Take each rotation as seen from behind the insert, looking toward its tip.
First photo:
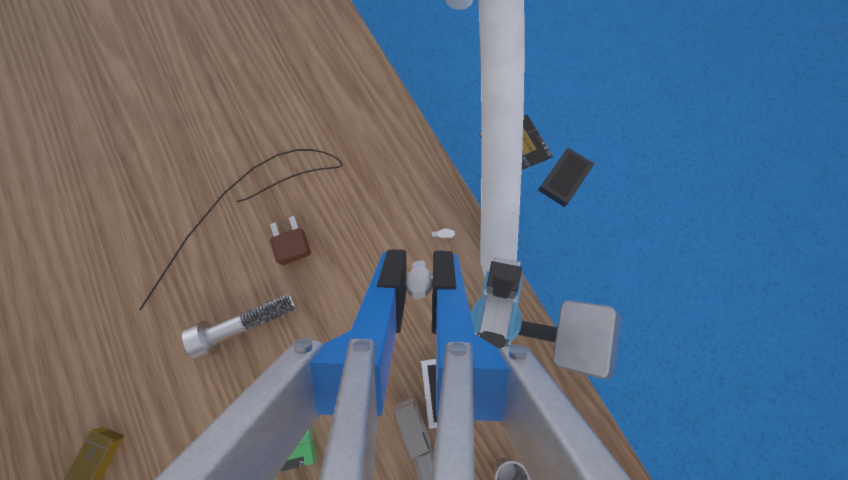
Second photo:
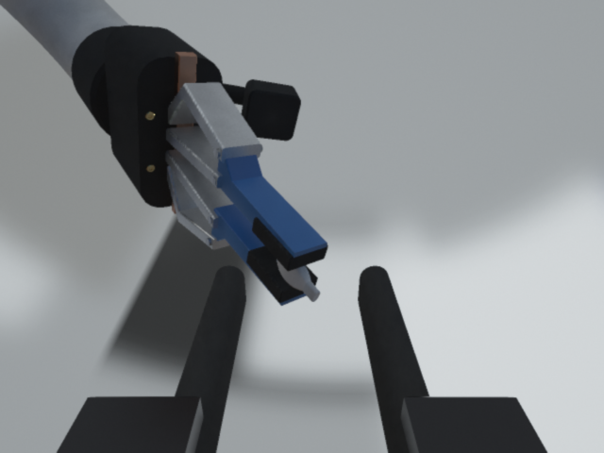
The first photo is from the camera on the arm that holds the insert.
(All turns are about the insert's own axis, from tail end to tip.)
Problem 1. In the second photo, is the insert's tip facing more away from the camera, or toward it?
toward
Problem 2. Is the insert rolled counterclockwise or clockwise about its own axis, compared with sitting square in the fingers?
counterclockwise
